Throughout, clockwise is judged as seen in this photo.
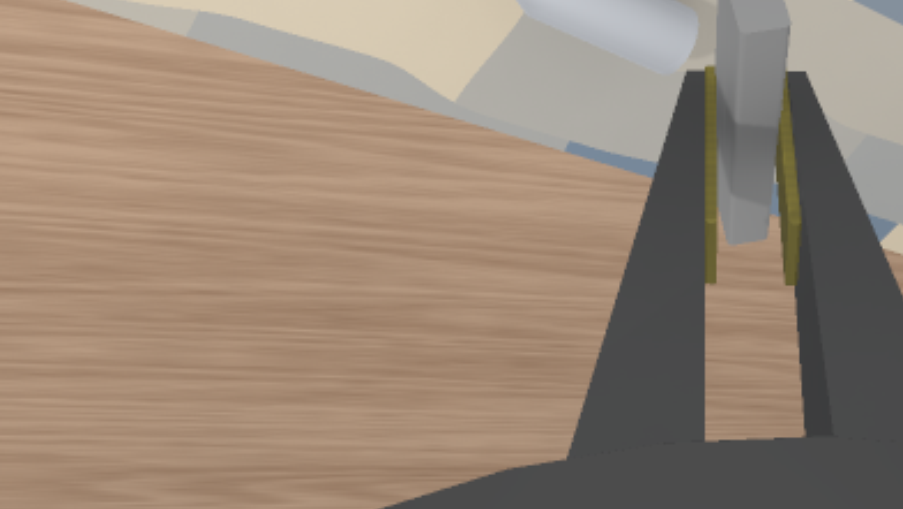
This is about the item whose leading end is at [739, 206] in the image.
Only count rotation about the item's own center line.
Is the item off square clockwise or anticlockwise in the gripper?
anticlockwise
